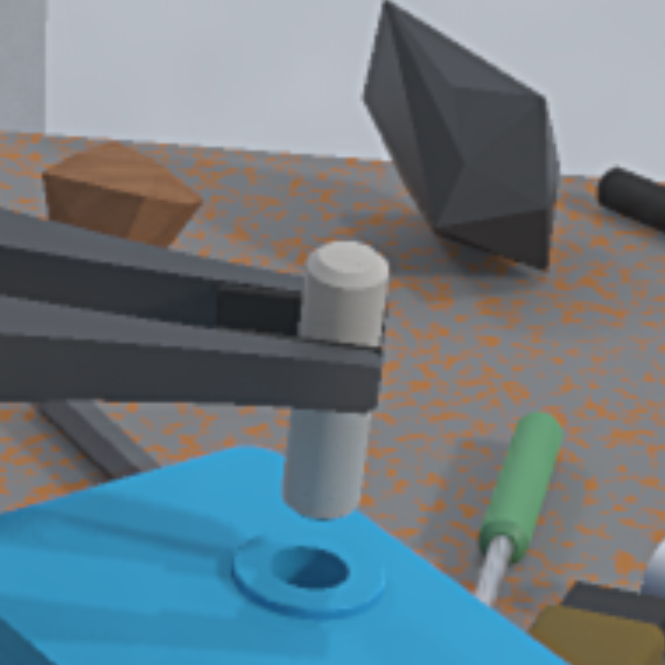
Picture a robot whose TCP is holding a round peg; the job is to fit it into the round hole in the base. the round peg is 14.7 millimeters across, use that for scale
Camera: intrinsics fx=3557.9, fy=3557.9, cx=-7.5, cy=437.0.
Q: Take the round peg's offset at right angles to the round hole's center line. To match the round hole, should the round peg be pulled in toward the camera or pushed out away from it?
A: Pulled in
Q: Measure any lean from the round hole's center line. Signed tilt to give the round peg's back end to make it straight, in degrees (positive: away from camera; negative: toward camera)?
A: +6°
